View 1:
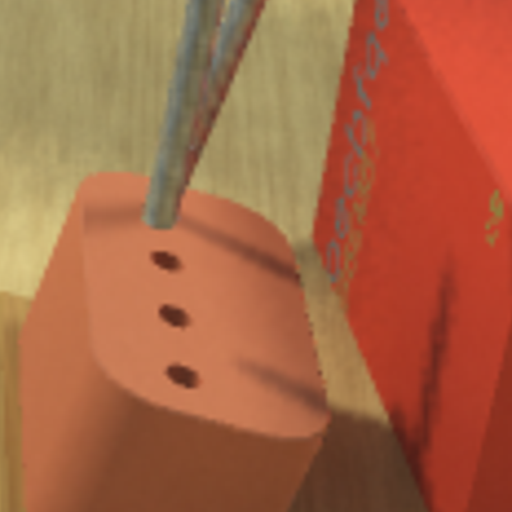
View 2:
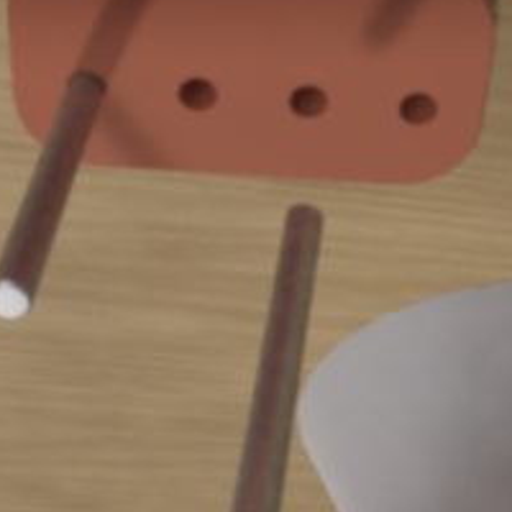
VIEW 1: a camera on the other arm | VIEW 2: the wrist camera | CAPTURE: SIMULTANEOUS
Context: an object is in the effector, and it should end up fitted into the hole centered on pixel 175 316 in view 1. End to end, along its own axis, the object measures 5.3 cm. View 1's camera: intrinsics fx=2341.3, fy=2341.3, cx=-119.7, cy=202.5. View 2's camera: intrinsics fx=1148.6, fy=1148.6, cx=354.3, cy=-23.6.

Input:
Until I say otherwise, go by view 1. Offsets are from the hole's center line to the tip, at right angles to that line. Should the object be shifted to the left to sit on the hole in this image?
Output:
No
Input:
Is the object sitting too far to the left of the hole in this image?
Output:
Yes
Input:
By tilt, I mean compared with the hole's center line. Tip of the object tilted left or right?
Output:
Right
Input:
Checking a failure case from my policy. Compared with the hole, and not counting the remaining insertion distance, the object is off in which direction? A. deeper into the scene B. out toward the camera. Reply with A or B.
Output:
B
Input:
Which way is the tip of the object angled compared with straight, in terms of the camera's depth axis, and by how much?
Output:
Toward the camera, 2°
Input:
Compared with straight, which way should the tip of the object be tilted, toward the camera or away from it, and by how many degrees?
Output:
Away from the camera, 2°
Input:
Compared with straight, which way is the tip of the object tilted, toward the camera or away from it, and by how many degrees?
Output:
Toward the camera, 2°
